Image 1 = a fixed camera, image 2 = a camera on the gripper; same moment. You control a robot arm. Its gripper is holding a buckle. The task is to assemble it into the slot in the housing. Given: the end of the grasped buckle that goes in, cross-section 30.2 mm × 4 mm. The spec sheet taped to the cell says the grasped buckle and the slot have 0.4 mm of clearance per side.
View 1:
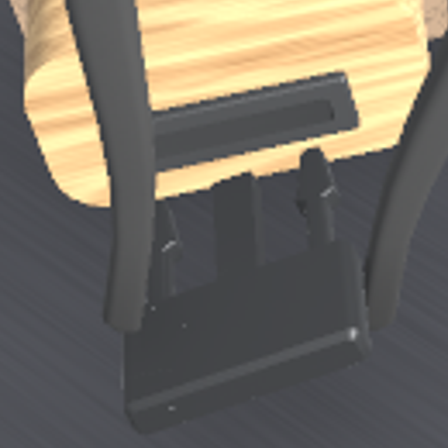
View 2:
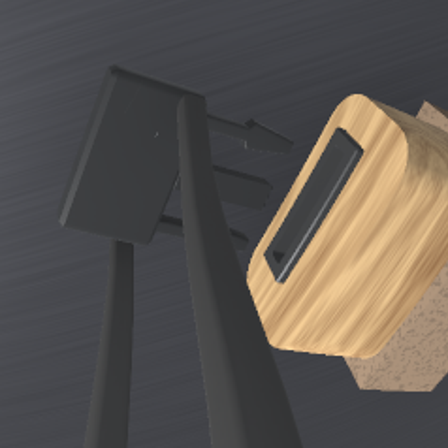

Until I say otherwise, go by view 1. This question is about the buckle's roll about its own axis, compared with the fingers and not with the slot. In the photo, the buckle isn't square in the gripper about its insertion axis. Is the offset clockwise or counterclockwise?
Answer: Counterclockwise
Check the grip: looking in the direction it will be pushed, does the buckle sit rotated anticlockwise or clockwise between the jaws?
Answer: It sits rotated anticlockwise between the jaws.
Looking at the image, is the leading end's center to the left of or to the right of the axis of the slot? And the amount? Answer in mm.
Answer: Right, 0.5 mm
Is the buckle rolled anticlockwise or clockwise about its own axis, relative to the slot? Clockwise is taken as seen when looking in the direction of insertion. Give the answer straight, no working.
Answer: Anticlockwise
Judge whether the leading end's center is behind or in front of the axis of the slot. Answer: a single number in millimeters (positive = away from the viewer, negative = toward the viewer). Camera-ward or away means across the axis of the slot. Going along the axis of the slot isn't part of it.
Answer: +0.5
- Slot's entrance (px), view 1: (230, 131)
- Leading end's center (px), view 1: (236, 183)
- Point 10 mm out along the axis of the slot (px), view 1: (232, 176)
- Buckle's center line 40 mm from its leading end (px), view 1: (247, 376)
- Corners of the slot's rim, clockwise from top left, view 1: (123, 142), (328, 97), (336, 120), (132, 165)
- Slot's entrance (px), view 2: (306, 206)
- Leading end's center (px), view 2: (265, 195)
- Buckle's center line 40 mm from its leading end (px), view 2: (92, 149)
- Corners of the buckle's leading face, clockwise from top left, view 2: (286, 136), (294, 142), (244, 252), (238, 243)
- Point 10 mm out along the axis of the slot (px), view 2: (270, 196)
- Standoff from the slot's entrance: 10.9 mm
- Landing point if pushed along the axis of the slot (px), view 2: (305, 206)
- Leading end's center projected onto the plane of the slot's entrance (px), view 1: (234, 133)
